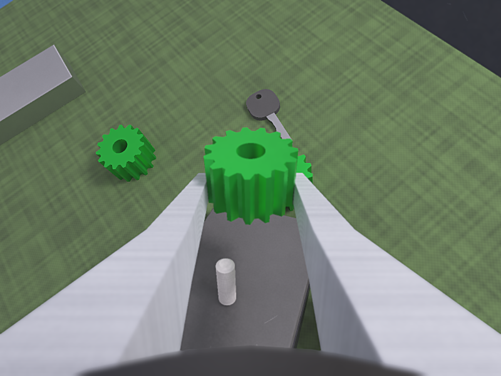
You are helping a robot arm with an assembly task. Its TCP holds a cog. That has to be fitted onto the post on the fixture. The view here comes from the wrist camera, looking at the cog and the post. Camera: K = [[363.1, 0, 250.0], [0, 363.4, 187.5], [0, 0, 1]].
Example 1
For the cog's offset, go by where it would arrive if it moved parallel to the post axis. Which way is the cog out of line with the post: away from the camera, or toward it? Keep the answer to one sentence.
It is out of line away from the camera.
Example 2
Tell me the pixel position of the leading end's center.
(251,194)
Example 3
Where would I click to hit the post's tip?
(225,263)
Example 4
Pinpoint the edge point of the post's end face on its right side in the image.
(230,263)
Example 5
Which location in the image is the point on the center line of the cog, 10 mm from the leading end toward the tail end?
(251,173)
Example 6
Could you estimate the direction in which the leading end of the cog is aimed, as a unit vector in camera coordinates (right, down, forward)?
[0.01, 0.78, 0.63]
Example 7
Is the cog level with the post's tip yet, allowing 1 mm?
No
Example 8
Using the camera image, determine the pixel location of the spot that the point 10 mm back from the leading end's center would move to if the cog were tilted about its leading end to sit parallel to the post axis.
(251,173)
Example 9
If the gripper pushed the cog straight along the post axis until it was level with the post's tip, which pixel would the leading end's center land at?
(251,242)
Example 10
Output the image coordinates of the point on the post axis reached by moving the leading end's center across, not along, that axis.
(221,215)
